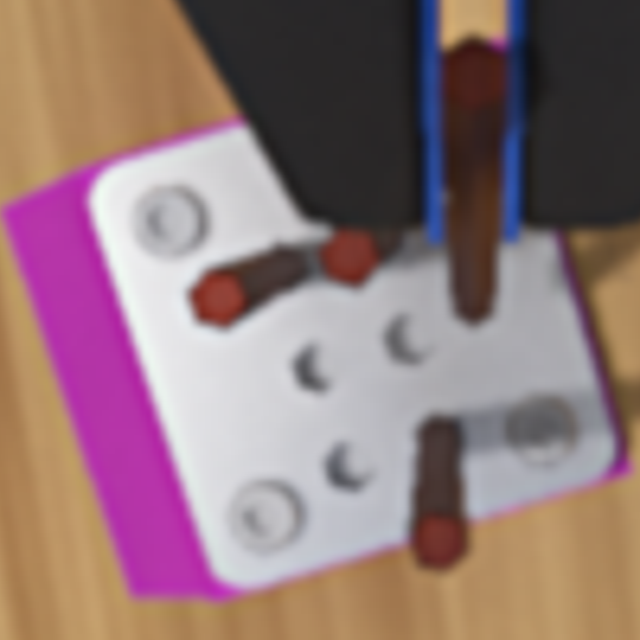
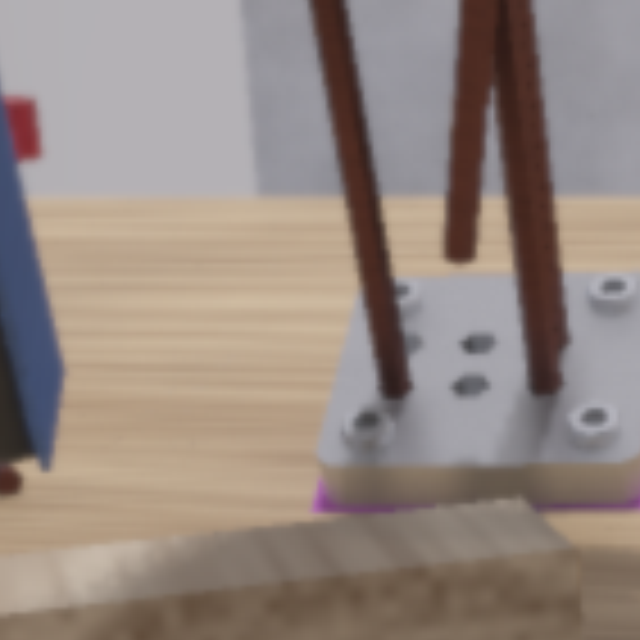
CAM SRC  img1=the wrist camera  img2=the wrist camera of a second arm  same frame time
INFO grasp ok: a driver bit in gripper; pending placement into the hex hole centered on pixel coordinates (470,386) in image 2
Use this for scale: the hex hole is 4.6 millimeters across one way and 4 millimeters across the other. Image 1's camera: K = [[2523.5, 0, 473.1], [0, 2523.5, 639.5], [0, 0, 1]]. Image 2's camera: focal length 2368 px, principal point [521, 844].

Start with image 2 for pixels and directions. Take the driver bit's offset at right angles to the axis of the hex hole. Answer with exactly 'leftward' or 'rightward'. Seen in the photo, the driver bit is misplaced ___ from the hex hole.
rightward
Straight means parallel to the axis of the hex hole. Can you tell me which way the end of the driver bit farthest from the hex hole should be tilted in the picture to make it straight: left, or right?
Left
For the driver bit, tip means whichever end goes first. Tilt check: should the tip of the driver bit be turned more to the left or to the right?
right
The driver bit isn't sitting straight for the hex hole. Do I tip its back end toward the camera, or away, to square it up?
Away
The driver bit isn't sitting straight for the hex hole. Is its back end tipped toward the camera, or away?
Toward
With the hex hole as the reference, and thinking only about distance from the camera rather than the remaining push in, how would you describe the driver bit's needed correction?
Further from the camera
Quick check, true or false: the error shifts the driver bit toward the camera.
True
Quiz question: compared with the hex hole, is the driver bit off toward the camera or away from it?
Toward it
